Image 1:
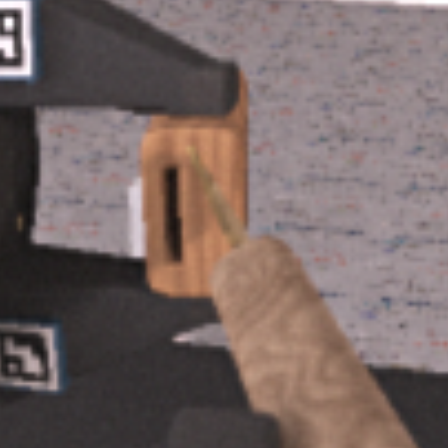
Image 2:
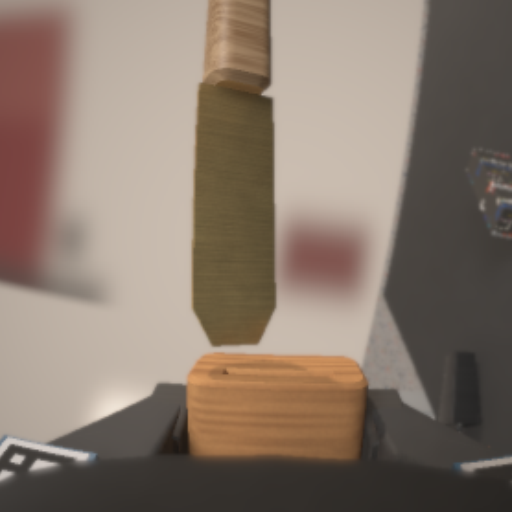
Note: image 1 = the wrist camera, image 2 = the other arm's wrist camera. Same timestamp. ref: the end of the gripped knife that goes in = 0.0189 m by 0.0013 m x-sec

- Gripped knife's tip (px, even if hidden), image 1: (210, 177)
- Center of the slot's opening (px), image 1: (174, 217)
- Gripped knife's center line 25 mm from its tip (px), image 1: (229, 216)
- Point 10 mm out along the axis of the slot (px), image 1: (170, 236)
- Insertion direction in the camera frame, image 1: [-0.09, -0.22, 0.97]
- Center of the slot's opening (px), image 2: (278, 373)
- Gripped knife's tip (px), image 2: (235, 345)
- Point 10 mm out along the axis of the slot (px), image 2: (280, 324)
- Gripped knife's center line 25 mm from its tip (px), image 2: (235, 228)
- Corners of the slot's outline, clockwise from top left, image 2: (228, 369), (329, 372), (330, 375), (227, 373)
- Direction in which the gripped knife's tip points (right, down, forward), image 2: [0.01, 0.99, -0.14]
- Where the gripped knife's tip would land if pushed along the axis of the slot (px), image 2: (235, 360)
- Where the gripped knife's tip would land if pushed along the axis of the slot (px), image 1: (211, 172)

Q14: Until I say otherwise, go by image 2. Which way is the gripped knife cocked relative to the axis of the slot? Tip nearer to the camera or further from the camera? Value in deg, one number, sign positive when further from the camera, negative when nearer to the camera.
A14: -9.8

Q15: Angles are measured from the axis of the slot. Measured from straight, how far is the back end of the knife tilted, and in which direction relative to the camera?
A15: 9.8°, away from the camera

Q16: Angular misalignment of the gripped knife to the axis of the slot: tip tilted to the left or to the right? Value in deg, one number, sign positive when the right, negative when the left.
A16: 1.7

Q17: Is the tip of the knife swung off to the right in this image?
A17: Yes.

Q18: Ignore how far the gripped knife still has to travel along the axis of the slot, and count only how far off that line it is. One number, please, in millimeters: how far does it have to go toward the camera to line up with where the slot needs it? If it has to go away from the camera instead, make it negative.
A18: +8.1 mm

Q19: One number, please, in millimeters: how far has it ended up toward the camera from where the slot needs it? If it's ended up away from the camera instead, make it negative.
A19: -8.1 mm

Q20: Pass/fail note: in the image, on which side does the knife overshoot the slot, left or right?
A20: Left

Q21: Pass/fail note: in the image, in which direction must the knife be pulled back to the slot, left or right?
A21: Right

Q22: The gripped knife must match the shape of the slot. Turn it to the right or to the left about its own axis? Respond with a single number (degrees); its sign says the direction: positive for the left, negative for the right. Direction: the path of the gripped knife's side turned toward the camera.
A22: 29.3

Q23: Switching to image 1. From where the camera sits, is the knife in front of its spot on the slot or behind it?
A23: in front

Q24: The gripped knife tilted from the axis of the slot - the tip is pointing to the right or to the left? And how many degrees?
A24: 9.0° left
